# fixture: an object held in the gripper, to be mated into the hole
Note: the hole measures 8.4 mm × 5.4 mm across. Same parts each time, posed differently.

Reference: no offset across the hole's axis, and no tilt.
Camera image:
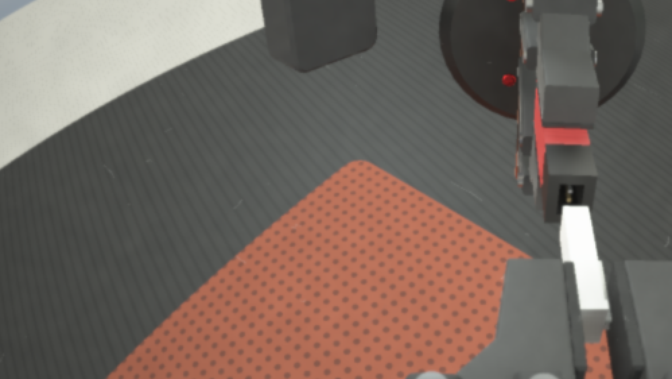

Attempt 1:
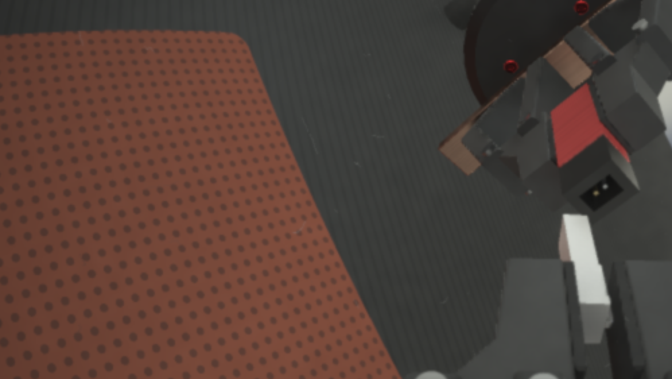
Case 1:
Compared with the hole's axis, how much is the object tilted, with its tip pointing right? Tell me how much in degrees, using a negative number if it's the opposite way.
-2

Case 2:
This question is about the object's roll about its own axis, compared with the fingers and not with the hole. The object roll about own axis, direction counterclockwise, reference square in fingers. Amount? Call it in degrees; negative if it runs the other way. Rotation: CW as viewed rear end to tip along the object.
-2

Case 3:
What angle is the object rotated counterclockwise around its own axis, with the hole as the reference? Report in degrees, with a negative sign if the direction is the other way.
43

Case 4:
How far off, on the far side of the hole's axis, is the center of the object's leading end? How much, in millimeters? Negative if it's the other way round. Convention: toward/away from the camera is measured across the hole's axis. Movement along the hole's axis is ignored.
4.1
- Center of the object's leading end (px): (572, 230)
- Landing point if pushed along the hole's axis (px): (570, 215)

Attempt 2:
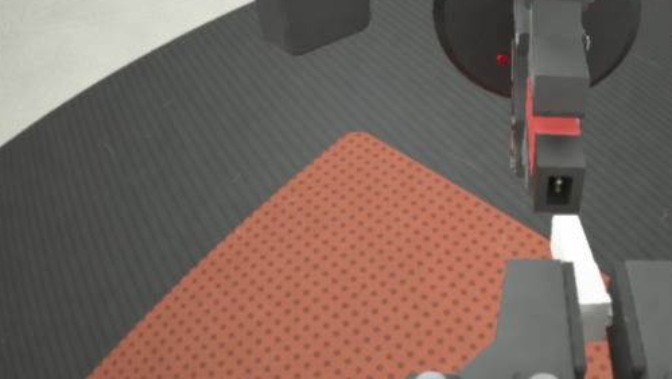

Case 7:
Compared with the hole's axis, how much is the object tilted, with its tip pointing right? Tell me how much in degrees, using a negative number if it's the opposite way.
-7

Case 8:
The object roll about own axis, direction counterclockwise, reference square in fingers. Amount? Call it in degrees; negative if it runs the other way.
0

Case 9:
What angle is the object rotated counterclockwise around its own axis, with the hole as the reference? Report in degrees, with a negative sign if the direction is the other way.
0

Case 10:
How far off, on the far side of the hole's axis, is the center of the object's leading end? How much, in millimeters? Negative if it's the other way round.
2.4
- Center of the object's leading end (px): (563, 231)
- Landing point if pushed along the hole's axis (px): (559, 198)

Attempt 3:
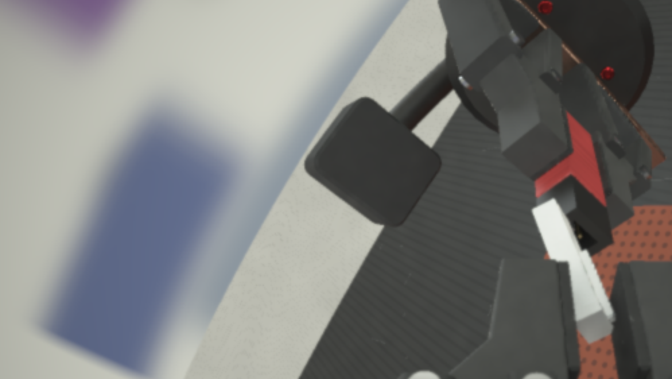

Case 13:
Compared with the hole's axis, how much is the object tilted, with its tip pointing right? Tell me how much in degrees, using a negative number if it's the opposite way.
-13

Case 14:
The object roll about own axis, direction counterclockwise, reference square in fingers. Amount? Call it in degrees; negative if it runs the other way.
28

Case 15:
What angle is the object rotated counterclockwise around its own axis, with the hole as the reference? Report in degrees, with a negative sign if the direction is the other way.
-17

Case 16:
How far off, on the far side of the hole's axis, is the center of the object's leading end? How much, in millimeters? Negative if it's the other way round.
-8.4
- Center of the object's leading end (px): (550, 214)
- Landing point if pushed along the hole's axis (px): (549, 210)

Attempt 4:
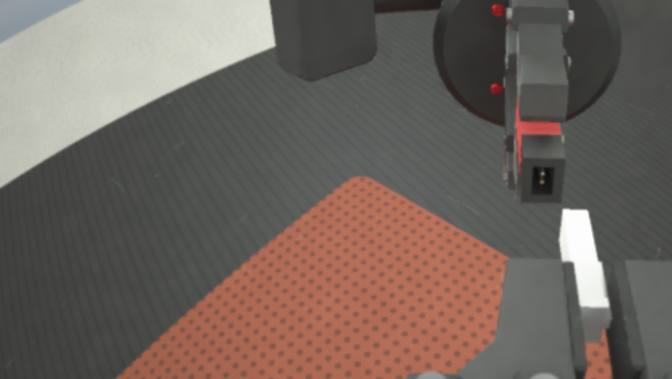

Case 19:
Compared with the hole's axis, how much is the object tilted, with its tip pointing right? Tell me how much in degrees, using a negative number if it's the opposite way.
0

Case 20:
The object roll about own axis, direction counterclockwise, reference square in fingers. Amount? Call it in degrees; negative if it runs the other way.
0

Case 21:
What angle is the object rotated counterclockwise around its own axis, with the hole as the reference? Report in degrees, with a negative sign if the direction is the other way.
0

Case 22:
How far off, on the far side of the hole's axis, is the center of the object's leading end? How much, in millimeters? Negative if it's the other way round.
-4.3
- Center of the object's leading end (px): (573, 224)
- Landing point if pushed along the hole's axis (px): (562, 163)

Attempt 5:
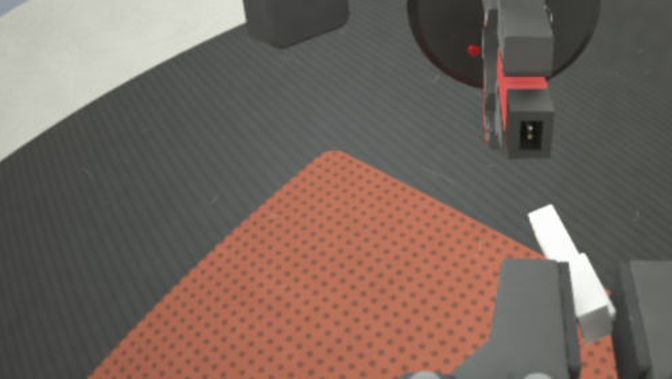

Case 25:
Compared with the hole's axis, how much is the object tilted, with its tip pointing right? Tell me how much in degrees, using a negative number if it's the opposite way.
-12

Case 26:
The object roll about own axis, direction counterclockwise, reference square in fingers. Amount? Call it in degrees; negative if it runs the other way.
18

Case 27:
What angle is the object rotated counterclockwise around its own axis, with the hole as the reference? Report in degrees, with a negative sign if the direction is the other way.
18

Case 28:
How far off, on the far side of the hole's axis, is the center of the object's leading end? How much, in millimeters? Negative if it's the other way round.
3.9
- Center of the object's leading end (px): (543, 221)
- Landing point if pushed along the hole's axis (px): (529, 149)

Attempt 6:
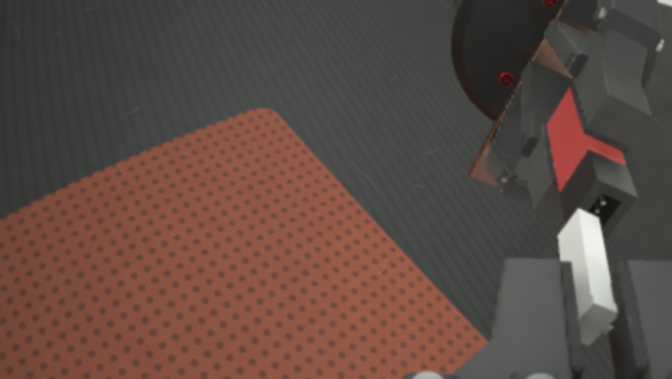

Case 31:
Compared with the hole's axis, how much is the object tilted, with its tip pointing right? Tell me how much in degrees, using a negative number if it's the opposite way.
2

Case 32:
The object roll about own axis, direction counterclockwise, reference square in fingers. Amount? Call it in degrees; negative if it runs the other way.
-26

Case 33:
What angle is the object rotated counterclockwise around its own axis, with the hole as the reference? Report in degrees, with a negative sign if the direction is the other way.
-2
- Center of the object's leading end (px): (578, 225)
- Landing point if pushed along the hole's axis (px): (576, 215)
